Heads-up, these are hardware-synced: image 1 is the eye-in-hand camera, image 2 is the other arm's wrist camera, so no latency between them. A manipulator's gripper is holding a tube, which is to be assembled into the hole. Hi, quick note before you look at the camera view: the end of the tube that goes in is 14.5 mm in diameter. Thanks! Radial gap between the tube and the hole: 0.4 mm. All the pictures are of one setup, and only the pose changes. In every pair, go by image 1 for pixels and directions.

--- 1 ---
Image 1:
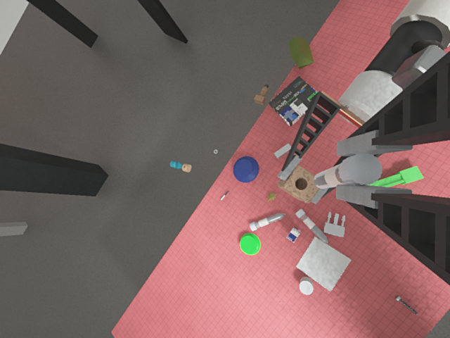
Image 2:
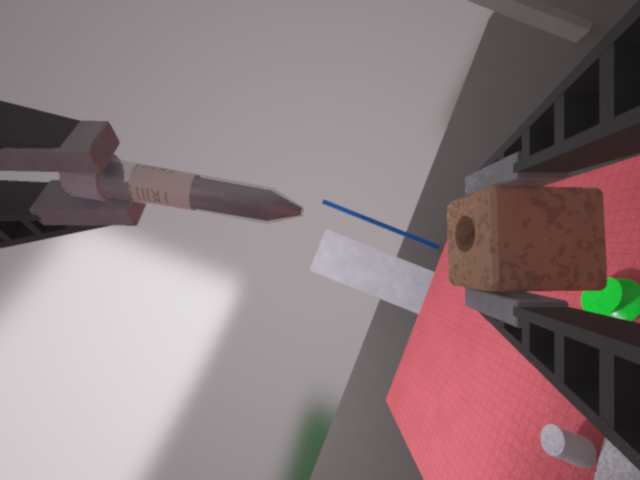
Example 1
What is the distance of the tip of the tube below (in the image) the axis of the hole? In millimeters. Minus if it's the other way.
-4.9

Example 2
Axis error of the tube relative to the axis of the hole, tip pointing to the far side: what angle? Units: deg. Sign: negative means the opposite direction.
7

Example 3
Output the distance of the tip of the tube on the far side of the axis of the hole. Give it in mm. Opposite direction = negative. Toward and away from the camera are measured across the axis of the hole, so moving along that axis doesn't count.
-7.0

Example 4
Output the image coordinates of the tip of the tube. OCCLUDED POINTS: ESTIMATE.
(318, 181)

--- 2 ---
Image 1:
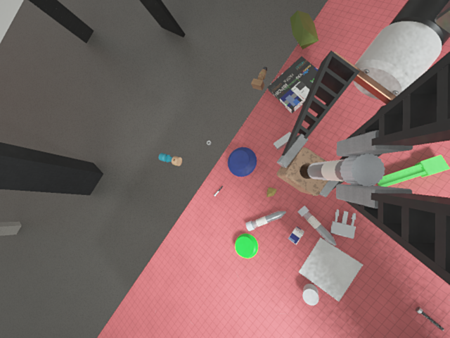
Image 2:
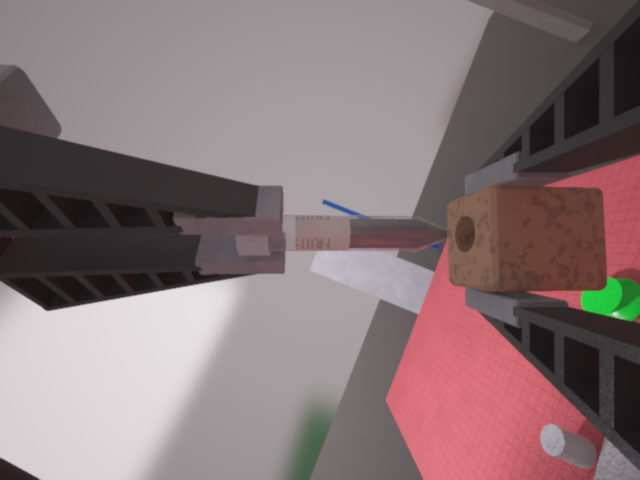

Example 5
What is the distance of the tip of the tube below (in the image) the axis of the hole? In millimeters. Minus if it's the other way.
0.0

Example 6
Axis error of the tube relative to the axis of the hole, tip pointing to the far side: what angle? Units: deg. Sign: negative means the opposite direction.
0

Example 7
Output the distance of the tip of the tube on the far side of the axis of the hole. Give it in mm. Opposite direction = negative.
0.0

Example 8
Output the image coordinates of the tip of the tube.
(310, 171)

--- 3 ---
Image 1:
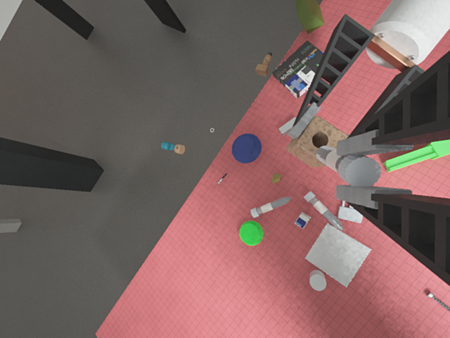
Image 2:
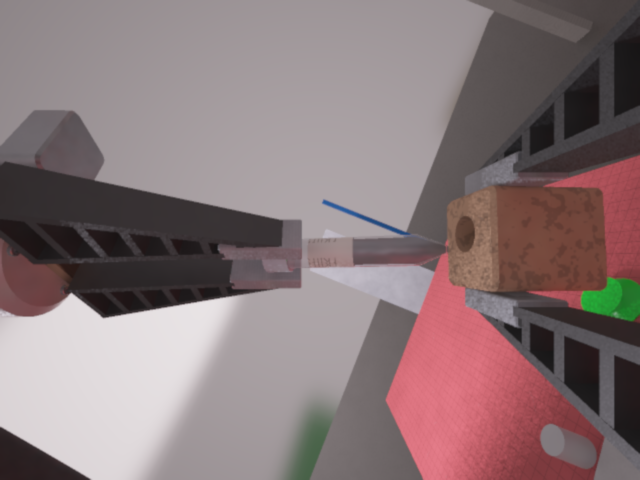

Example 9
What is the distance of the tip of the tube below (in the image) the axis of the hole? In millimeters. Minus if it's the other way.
10.7

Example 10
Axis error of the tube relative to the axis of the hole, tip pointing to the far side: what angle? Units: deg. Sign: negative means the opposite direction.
11

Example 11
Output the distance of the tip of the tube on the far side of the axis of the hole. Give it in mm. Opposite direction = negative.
-3.7

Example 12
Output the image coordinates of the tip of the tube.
(320, 151)
